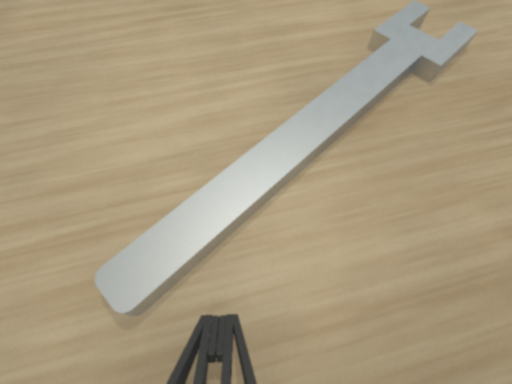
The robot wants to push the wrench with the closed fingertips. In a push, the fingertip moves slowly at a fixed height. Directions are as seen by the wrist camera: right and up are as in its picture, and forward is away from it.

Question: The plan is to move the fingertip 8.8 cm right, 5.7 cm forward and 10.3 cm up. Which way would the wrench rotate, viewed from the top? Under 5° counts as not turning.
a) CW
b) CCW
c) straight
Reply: c
